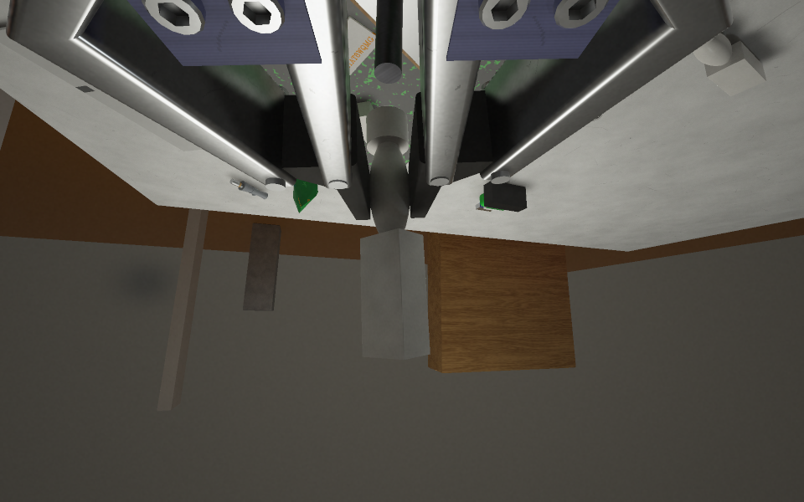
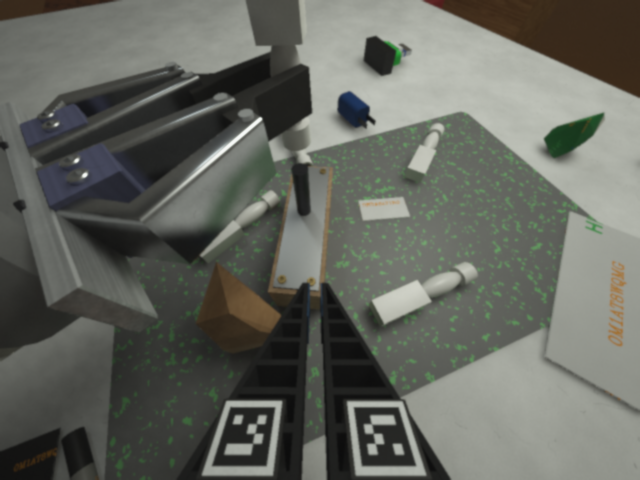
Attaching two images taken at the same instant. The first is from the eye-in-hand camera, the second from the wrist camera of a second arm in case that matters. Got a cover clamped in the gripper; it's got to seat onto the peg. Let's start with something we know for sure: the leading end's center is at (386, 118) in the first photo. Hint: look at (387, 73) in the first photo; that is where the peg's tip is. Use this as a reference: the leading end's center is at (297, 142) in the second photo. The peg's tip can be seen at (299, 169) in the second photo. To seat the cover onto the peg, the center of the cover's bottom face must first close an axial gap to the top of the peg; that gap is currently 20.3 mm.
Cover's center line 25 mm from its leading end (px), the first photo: (389, 178)
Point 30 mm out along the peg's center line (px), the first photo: (386, 141)
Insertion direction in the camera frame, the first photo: [0.01, -0.98, 0.20]
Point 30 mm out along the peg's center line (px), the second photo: (295, 126)
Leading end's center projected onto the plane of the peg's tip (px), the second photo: (299, 169)
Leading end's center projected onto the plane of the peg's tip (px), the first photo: (387, 73)

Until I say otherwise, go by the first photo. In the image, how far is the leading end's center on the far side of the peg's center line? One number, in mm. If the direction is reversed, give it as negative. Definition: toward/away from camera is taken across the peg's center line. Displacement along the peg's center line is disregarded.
0

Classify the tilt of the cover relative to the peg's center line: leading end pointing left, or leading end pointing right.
Left

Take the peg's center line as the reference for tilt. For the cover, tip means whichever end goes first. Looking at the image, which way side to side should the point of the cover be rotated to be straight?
Right

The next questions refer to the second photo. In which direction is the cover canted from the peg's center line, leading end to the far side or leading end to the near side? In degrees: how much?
Near side, 3 degrees

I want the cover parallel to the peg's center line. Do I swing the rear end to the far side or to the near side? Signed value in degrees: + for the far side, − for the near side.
-3

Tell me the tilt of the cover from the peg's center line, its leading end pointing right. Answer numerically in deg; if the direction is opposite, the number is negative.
2

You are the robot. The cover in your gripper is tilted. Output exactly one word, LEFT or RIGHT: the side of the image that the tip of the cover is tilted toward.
RIGHT
